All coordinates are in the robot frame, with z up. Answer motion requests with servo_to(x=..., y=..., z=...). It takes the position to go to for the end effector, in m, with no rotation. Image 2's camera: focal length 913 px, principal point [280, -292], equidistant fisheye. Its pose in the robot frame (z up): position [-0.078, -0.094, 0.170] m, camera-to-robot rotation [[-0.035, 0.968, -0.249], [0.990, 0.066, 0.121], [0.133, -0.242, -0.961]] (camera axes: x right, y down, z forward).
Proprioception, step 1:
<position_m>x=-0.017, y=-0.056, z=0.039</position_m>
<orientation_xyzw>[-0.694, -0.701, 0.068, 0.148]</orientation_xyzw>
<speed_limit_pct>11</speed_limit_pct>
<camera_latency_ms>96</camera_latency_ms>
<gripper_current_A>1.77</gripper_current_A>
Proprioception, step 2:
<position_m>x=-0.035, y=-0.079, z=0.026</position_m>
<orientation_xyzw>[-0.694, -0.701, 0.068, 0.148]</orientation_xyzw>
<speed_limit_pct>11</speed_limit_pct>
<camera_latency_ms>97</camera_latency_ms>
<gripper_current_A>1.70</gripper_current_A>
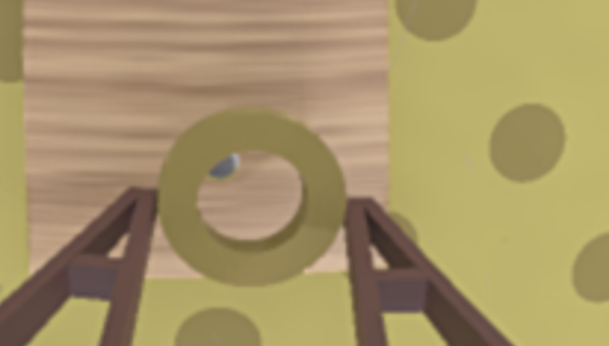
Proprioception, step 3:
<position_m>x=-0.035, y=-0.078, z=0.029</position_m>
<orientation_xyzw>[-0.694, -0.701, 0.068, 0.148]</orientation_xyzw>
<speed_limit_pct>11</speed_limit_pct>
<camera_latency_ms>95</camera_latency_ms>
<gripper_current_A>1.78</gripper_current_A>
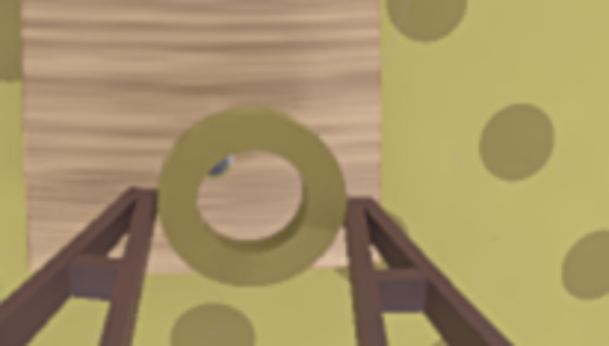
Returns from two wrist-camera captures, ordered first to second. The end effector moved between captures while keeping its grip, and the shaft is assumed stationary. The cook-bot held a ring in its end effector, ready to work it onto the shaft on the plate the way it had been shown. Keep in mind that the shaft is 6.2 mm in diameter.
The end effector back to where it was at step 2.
servo_to(x=-0.035, y=-0.079, z=0.026)
